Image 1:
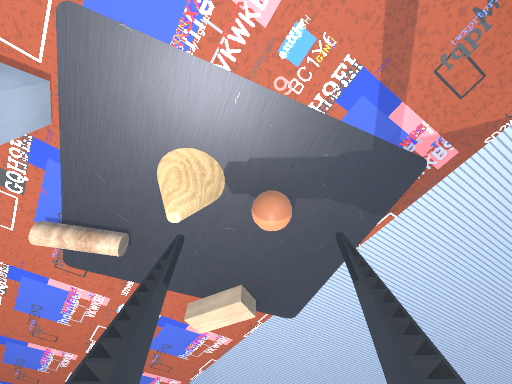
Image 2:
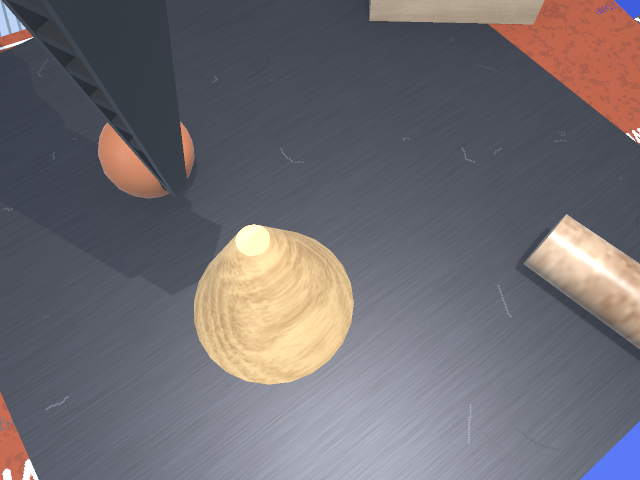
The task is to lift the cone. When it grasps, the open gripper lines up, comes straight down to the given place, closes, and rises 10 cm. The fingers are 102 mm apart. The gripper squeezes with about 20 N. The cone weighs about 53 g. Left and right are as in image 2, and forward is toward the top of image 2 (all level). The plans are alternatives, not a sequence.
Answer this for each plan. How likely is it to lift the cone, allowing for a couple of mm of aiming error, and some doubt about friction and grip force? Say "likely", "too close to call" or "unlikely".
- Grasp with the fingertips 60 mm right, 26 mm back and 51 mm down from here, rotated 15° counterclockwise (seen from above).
too close to call
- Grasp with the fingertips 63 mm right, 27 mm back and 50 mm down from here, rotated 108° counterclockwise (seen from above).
likely
